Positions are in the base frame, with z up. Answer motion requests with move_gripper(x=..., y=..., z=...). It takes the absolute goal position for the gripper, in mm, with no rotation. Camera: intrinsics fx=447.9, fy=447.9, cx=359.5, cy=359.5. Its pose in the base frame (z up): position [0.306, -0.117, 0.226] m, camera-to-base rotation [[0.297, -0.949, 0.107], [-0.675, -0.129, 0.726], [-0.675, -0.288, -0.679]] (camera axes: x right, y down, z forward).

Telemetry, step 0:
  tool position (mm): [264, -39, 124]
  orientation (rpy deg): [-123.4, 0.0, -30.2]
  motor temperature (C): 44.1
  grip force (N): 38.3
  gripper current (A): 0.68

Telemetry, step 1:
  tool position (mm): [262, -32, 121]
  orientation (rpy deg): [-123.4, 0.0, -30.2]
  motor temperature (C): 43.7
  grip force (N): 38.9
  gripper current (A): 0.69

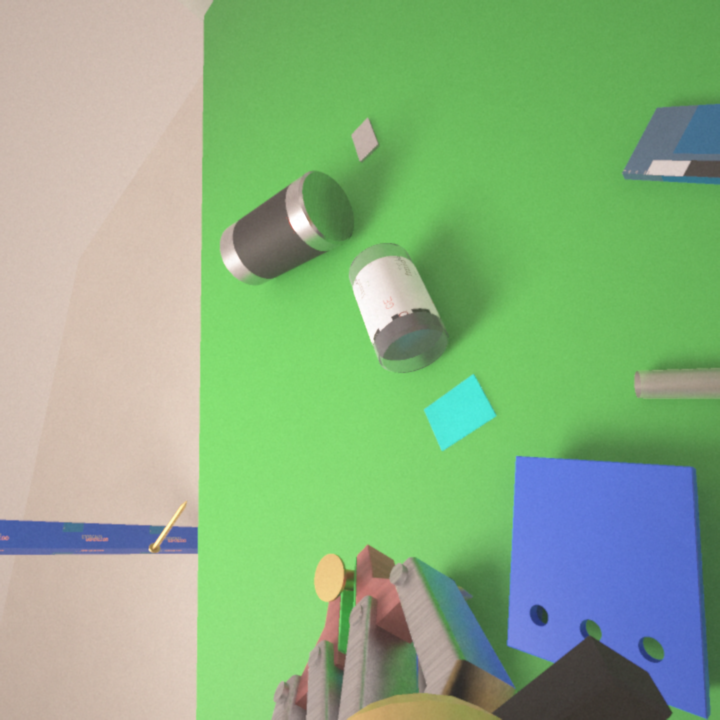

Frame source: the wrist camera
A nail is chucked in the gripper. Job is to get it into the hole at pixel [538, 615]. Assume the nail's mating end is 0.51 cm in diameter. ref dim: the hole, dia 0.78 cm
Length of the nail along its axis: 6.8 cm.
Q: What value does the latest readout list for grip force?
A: 38.9 N
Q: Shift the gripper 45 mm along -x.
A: move_gripper(x=217, y=-32, z=121)
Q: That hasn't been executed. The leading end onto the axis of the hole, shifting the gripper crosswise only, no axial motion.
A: move_gripper(x=255, y=-40, z=121)
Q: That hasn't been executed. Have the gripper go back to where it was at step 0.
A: move_gripper(x=264, y=-39, z=124)
